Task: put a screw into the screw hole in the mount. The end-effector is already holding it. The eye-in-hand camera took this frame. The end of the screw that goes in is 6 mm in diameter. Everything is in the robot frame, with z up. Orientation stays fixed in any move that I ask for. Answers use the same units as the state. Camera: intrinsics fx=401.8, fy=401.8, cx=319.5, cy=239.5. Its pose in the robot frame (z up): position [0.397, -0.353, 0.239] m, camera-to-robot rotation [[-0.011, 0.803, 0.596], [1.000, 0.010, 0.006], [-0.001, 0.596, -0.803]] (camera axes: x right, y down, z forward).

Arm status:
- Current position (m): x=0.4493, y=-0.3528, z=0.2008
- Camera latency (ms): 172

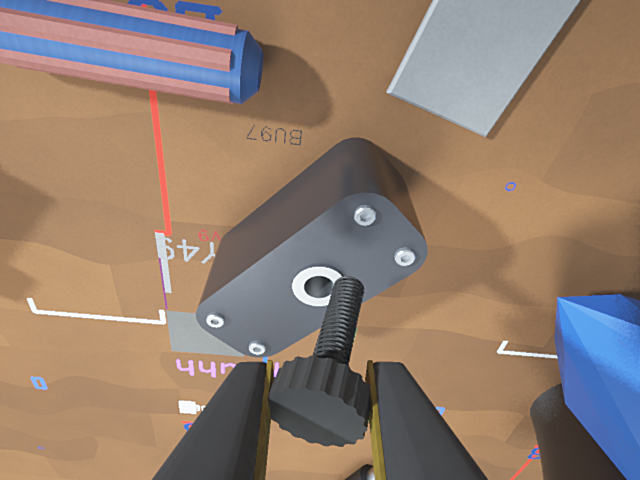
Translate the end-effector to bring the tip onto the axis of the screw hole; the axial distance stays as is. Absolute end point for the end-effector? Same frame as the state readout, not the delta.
x=0.4579, y=-0.3585, z=0.2008
